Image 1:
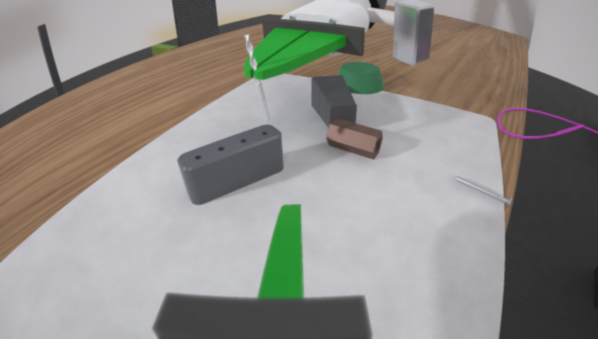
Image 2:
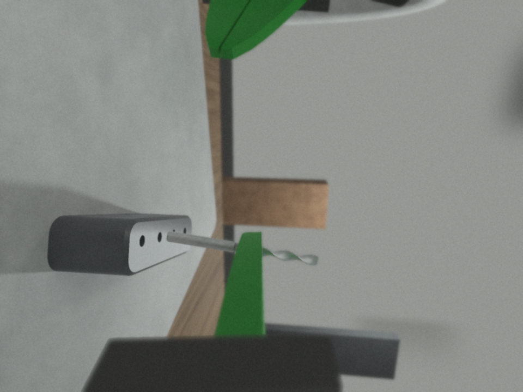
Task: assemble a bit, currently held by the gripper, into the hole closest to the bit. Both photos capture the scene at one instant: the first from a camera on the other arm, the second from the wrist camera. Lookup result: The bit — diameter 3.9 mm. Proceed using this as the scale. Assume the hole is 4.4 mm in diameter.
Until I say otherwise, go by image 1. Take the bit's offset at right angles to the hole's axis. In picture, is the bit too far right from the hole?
Yes

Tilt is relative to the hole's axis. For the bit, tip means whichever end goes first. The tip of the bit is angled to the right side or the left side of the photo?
It is angled to the right side.

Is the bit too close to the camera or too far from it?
Too close

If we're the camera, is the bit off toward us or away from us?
toward us

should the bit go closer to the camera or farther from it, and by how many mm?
farther from the camera, 1.5 mm

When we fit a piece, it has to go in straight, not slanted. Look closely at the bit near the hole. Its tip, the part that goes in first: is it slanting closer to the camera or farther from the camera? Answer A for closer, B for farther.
A

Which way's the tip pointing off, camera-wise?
Toward the camera.
